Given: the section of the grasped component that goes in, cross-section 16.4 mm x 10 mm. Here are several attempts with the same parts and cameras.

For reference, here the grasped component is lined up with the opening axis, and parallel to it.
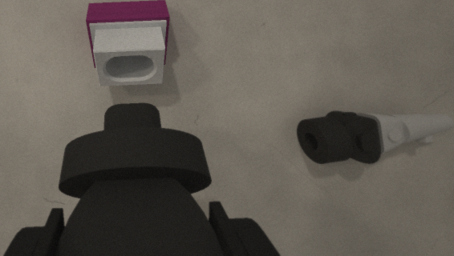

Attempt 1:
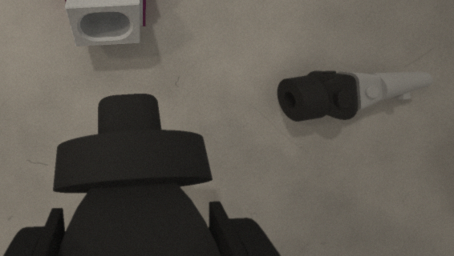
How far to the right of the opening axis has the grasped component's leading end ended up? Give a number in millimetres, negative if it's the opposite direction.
6.9
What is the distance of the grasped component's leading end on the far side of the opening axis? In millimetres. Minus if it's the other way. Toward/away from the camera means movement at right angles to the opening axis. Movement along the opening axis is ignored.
2.5
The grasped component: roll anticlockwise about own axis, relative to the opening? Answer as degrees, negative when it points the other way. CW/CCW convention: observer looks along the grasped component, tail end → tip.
0
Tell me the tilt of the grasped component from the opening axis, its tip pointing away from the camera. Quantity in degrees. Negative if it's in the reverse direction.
-9

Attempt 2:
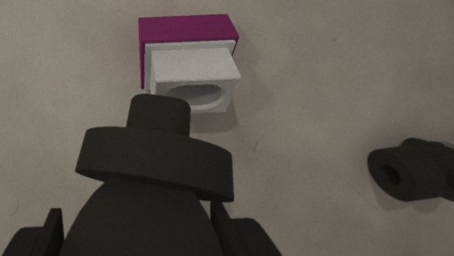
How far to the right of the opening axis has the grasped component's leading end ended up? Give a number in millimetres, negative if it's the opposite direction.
-9.6
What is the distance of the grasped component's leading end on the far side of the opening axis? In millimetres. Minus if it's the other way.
-7.6
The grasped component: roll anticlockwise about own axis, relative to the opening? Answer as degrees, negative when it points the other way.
0
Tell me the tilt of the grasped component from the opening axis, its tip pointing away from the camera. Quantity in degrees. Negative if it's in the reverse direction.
-7

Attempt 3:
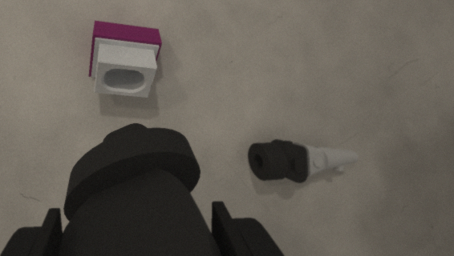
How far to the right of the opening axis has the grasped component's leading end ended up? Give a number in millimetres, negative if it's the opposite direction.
0.0
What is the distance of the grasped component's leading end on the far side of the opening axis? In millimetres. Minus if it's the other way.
0.0
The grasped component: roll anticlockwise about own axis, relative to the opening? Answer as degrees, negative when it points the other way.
34
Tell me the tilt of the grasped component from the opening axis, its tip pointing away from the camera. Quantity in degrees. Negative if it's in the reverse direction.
18

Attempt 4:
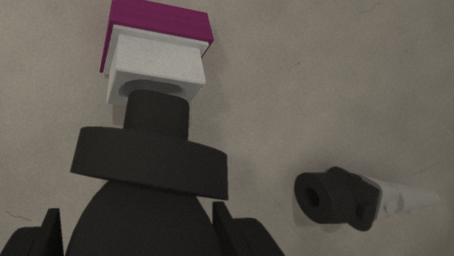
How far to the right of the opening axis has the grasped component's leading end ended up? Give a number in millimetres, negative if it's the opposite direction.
1.7
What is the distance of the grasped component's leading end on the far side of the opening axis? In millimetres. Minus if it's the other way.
-2.6
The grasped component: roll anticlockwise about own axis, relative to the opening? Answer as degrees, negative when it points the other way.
-1
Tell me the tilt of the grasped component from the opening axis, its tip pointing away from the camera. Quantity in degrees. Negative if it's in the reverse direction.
-11

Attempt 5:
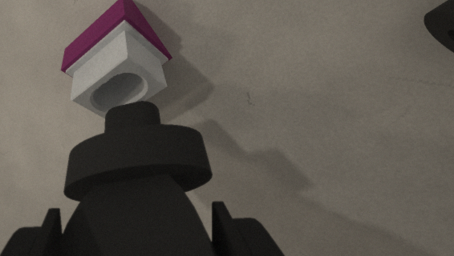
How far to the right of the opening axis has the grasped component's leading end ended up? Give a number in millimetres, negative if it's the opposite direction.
3.5
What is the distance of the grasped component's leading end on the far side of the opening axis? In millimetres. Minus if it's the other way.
4.1
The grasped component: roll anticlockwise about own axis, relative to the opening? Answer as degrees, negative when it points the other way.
-24
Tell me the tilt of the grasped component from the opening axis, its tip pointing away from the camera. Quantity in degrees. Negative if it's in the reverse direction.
-3

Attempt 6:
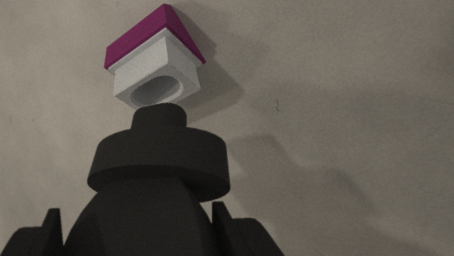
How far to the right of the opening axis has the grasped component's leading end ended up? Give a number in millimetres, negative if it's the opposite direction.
0.6
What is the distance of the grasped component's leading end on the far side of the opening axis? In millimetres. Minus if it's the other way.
-2.8
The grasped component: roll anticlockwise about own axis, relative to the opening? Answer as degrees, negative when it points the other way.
-13
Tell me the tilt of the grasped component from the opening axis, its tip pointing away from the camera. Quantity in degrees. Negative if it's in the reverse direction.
1

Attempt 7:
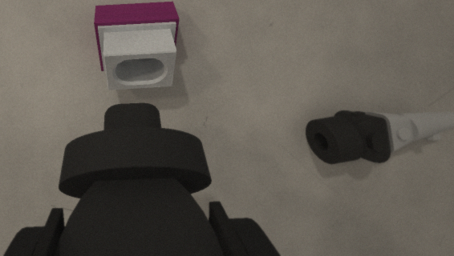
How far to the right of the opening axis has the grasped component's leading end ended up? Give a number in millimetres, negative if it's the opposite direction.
-3.9
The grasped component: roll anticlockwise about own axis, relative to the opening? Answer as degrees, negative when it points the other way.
0
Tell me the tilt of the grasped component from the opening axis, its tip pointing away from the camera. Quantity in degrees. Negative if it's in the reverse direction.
0
